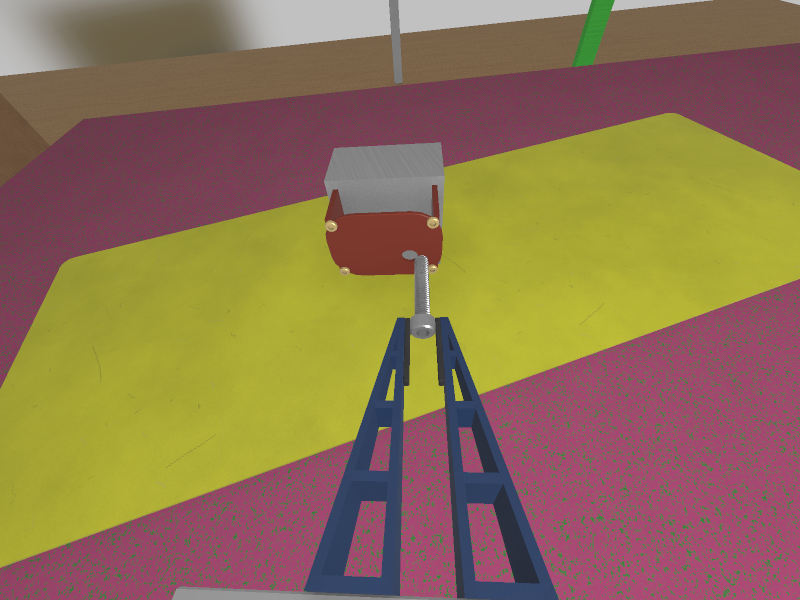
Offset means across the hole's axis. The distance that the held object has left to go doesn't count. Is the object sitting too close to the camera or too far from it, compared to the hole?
Too far

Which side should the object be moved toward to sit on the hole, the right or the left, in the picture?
left

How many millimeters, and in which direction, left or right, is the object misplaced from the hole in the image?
6.6 mm, right
